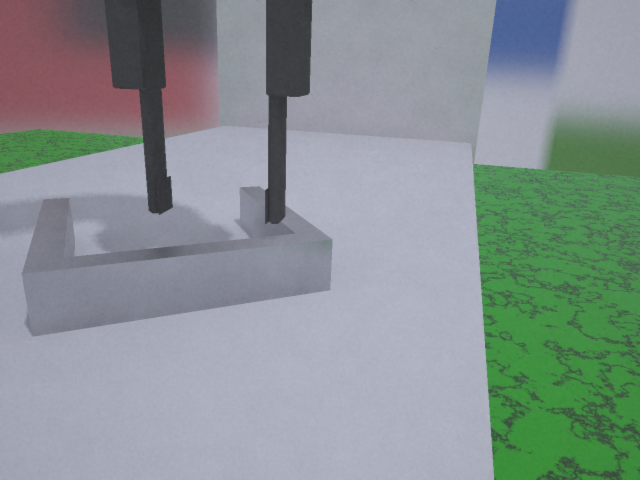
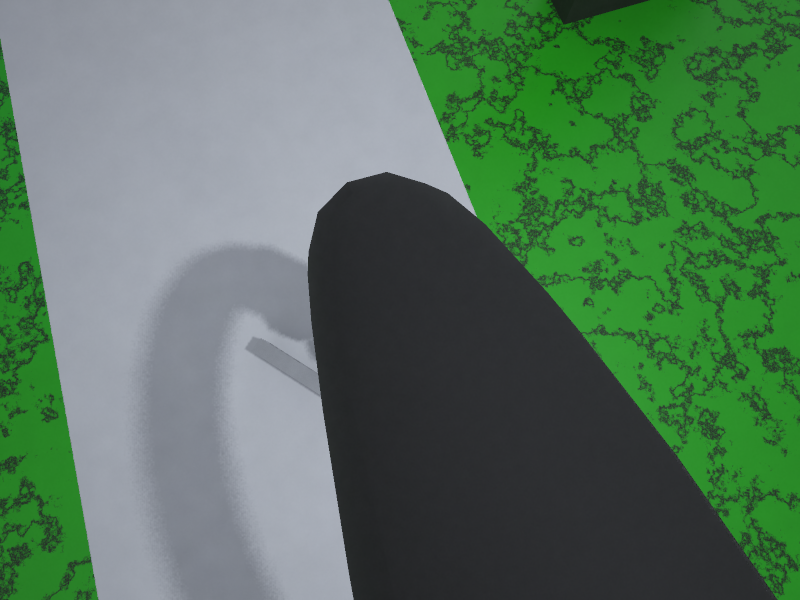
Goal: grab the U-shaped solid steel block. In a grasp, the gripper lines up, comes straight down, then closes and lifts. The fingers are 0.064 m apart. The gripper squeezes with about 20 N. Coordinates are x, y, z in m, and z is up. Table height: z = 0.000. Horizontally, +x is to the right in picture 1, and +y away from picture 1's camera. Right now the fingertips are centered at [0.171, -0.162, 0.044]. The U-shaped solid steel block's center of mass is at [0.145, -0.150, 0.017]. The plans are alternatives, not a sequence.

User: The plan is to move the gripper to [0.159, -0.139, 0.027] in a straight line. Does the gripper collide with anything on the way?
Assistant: No.

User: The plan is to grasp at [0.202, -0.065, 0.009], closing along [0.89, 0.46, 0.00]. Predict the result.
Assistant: It swings in the fingers, since they grip too far from its center of mass.

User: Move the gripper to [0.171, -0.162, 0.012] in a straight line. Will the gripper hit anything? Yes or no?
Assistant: Yes

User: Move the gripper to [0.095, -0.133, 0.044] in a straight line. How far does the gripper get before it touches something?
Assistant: All the way

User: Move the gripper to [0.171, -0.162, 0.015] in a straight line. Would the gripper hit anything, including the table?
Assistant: Yes.
